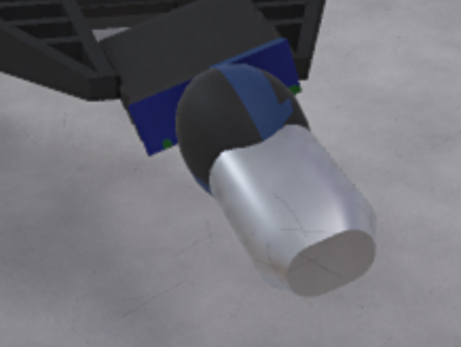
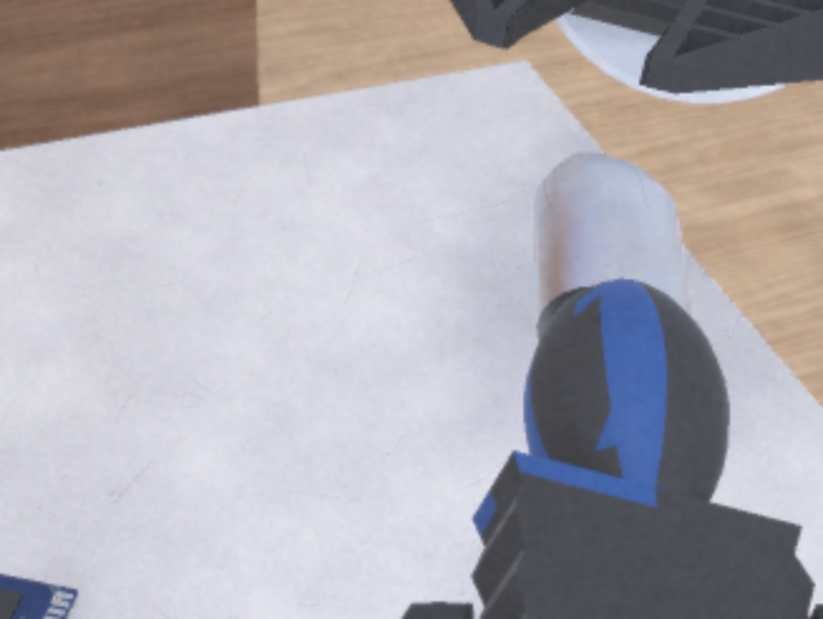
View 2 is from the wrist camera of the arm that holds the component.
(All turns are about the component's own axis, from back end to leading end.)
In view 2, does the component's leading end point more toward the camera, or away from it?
away
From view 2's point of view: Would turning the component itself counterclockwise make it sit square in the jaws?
yes
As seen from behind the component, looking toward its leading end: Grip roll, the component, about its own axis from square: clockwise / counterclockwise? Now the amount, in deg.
19 degrees clockwise
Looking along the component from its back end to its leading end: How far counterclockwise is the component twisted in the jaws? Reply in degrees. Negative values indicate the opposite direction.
-19
